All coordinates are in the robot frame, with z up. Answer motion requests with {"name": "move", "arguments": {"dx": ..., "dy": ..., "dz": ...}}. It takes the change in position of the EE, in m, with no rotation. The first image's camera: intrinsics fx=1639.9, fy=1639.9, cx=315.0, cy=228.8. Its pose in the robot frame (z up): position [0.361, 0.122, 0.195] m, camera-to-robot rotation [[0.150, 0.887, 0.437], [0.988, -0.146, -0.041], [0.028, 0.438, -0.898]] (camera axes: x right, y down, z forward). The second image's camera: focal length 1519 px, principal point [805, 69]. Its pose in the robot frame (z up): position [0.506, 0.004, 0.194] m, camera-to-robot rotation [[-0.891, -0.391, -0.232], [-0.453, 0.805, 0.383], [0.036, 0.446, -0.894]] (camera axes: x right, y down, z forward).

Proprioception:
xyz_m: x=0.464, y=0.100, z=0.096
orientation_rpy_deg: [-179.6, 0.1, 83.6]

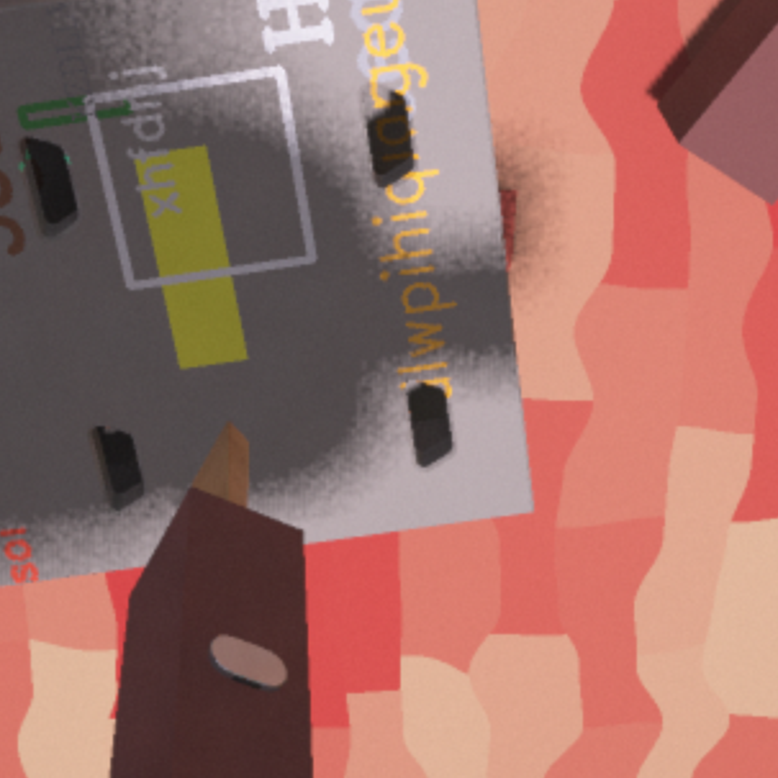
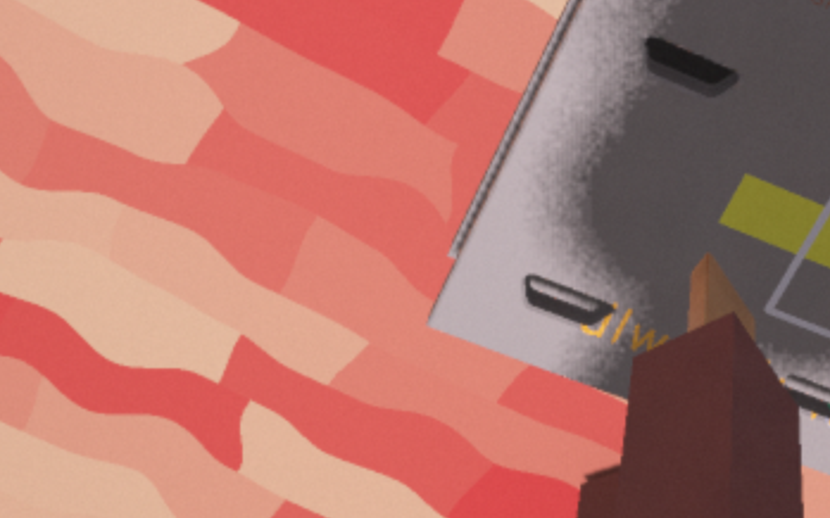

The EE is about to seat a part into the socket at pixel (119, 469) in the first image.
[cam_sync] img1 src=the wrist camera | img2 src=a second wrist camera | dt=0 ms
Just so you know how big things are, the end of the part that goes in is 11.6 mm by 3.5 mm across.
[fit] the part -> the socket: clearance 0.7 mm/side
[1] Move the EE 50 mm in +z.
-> {"name": "move", "arguments": {"dx": 0.000, "dy": 0.000, "dz": 0.050}}

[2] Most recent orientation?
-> [-179.6, 0.1, 83.6]
